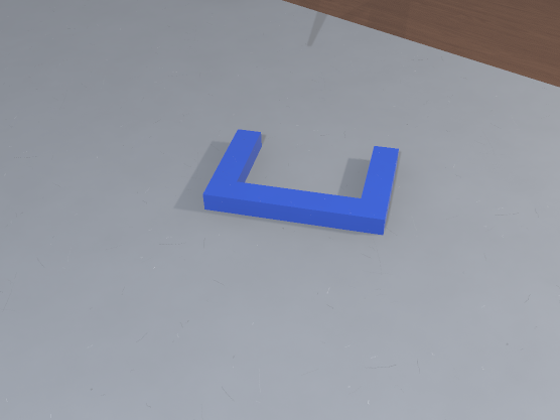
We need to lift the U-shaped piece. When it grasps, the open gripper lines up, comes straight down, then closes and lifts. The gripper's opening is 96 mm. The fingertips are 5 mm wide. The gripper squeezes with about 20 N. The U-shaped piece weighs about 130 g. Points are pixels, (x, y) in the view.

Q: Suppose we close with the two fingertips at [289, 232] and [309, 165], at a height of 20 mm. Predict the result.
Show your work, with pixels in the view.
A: Way in: clear.
Between the pads: nothing. They close 3 mm short of it.
Answer: The fingers miss it, and close on air.
